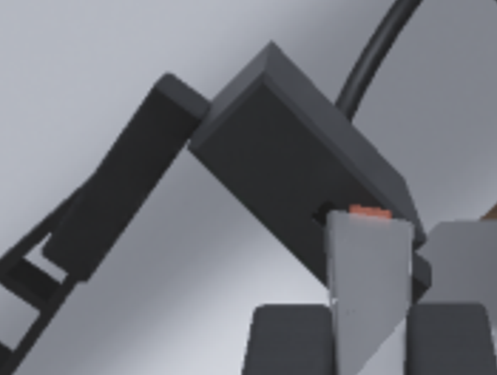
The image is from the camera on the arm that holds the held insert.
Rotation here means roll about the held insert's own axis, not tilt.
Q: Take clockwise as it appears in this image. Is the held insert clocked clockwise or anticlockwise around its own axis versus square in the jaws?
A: Clockwise
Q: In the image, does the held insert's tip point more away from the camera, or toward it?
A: Away
